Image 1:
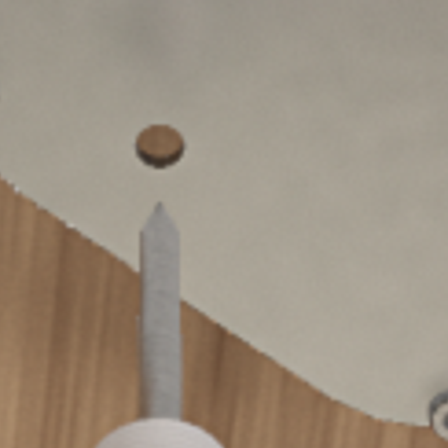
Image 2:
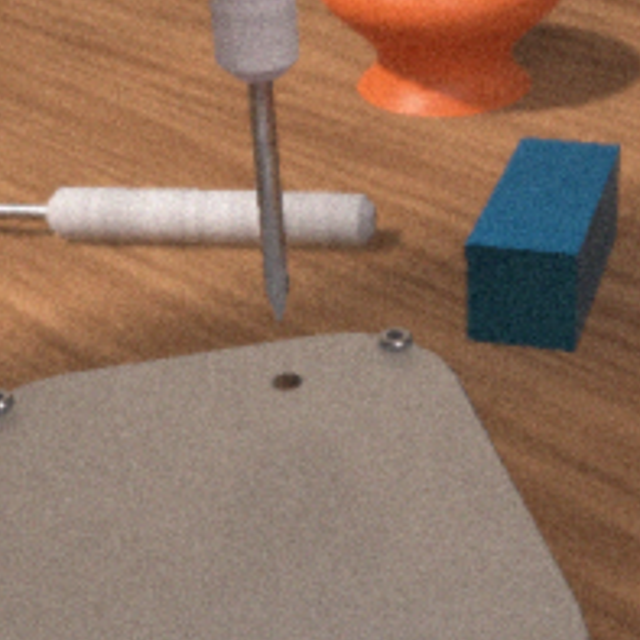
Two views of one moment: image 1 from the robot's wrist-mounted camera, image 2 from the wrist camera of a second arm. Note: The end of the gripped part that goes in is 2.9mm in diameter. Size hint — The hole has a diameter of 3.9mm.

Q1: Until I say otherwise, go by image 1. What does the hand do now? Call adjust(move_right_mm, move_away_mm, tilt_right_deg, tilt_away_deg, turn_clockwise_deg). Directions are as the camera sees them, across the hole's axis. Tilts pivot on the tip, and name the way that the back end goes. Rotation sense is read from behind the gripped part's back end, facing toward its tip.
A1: adjust(0.0, -0.3, 0, 0, 0)
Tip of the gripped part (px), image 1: (159, 204)
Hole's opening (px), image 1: (159, 146)
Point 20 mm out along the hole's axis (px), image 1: (159, 285)
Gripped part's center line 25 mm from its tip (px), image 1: (159, 402)
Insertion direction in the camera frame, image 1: [0.00, -0.38, 0.93]
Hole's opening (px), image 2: (286, 381)
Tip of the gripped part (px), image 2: (279, 321)
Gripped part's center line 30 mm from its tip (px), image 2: (259, 83)
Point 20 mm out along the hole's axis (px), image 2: (274, 235)
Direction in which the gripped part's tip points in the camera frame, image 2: [0.02, 0.86, 0.51]
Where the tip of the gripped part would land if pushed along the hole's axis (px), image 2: (285, 381)
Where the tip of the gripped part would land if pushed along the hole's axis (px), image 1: (159, 149)
